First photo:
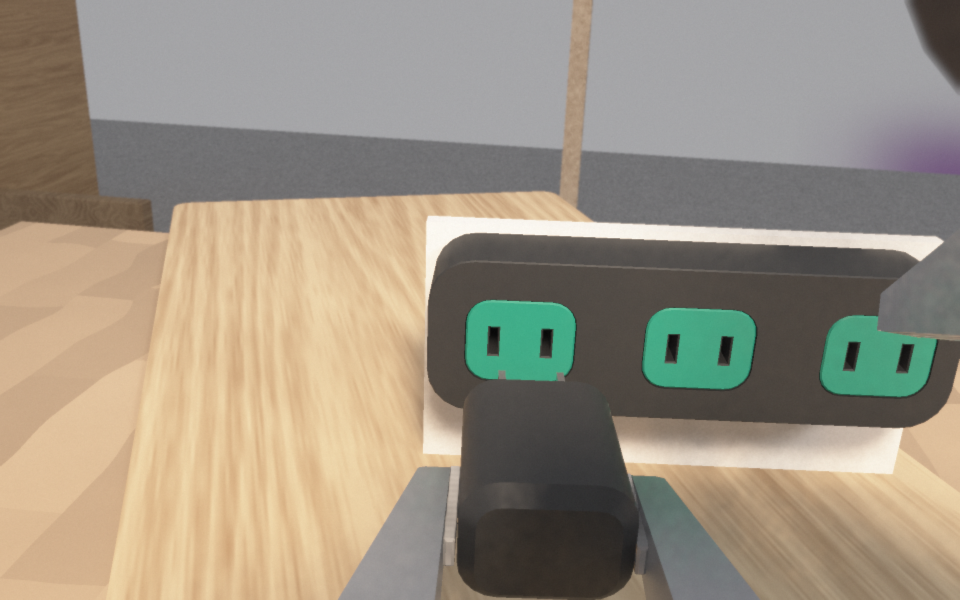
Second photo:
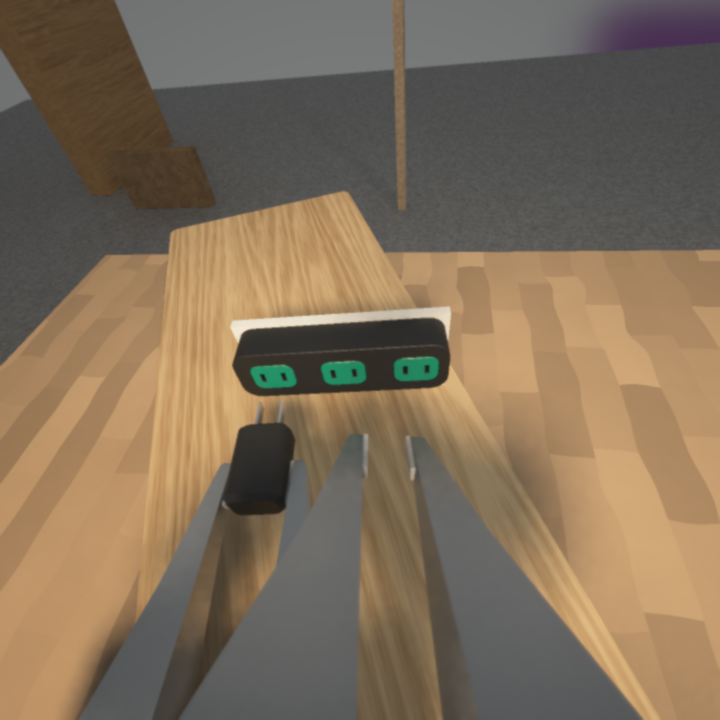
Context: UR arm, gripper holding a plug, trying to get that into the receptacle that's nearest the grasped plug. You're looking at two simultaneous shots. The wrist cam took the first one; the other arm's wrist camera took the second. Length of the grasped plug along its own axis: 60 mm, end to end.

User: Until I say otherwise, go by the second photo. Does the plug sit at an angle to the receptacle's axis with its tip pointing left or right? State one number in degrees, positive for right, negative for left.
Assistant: -1
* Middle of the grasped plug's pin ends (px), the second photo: (272, 404)
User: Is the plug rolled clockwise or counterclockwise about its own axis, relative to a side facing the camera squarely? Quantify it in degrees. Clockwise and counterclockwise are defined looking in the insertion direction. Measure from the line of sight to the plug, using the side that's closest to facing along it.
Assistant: Counterclockwise, 20 degrees
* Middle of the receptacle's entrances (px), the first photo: (520, 342)
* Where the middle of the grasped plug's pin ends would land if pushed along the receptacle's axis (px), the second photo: (277, 378)
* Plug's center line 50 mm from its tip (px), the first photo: (544, 516)
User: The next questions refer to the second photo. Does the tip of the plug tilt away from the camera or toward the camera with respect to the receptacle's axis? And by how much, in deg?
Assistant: 0 degrees
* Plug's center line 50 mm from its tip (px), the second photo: (258, 488)
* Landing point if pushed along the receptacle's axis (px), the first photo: (527, 348)
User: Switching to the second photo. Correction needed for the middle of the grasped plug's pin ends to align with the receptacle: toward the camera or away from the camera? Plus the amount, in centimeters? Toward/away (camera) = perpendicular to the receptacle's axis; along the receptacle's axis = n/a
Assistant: Toward, 0.1 cm
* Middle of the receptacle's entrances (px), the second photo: (273, 377)
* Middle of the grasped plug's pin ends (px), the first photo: (530, 383)
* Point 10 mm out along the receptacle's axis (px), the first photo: (520, 360)
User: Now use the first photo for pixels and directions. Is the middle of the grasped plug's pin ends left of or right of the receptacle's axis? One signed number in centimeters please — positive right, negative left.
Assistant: 0.2
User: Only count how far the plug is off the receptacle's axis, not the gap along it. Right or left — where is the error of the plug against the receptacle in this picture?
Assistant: Right
